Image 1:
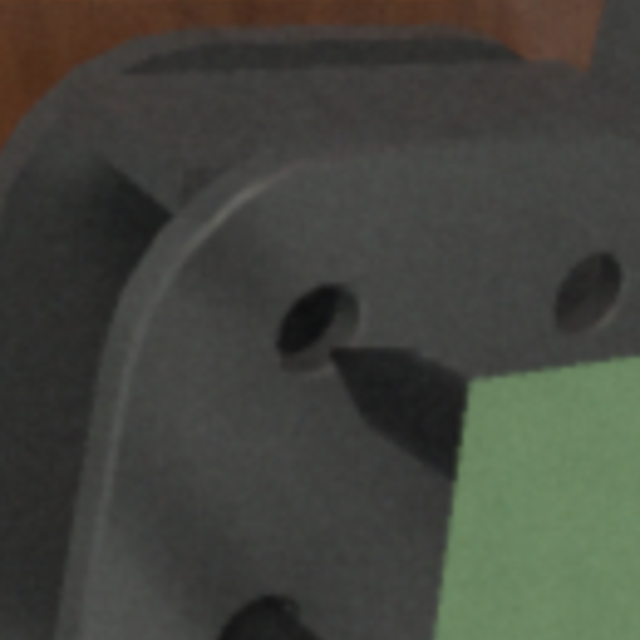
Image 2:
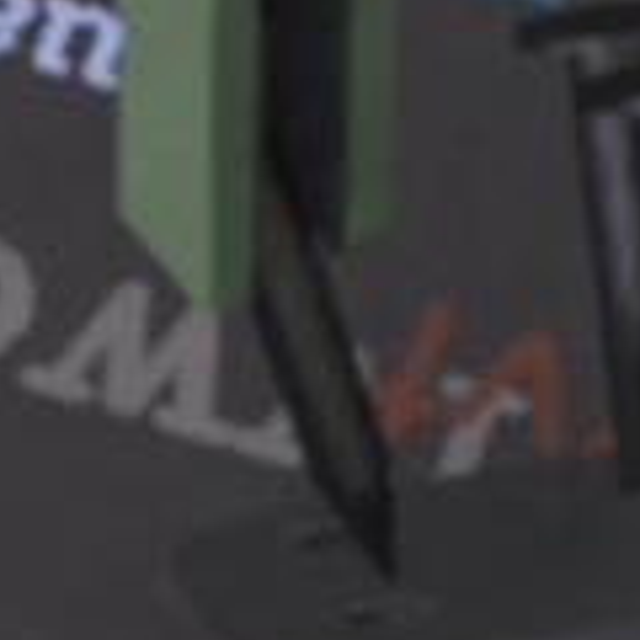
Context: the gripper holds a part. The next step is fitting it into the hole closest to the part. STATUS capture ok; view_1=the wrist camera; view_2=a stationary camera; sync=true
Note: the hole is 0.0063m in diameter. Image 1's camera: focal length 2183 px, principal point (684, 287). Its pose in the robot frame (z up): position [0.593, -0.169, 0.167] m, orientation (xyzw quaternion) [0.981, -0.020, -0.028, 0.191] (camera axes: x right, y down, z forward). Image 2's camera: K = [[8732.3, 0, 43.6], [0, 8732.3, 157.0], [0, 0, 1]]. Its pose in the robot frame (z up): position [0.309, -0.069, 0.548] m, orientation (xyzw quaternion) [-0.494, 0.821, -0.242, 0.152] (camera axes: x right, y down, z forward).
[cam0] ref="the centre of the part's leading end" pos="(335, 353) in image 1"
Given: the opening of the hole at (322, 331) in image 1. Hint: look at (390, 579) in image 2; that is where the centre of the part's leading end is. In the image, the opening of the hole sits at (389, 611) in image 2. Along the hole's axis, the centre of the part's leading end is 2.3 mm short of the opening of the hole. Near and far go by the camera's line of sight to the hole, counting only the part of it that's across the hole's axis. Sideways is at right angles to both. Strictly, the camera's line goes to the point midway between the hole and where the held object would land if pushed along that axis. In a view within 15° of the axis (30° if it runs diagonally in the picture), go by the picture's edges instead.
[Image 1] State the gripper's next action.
Tilt the part's rear end 4.4° toward the bottom of the picture and 14.3° further from the camera, pivoting on its leading end. Shift the part 1 mm toward the top of the picture. Then push it straight in.
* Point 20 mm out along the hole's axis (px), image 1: (515, 488)
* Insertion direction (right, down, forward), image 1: [-0.66, -0.44, 0.61]
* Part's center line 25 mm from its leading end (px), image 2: (274, 252)
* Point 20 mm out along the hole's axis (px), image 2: (350, 322)
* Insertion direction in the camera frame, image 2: [0.14, 0.97, 0.20]
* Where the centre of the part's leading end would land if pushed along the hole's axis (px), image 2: (395, 611)
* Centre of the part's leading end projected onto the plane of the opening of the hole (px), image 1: (314, 336)
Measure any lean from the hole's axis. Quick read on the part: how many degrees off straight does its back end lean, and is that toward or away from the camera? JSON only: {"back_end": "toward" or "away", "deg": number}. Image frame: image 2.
{"back_end": "toward", "deg": 10.3}
